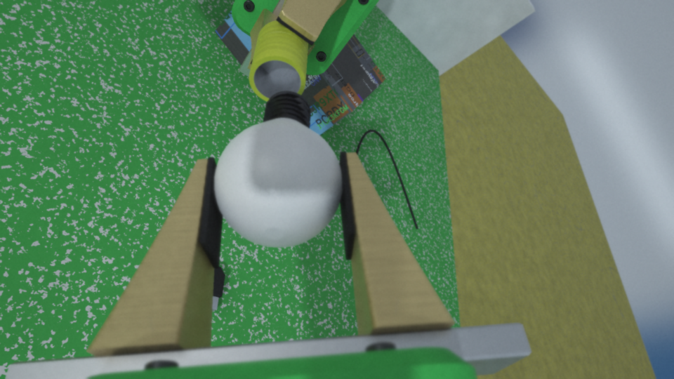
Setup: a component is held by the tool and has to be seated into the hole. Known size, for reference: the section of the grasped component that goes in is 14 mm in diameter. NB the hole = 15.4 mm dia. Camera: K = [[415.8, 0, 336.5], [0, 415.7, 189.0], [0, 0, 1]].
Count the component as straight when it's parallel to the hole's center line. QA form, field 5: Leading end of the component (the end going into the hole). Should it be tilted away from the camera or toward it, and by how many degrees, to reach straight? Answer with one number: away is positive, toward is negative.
-2°

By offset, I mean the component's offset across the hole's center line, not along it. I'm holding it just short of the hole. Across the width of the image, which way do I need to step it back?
To the left.
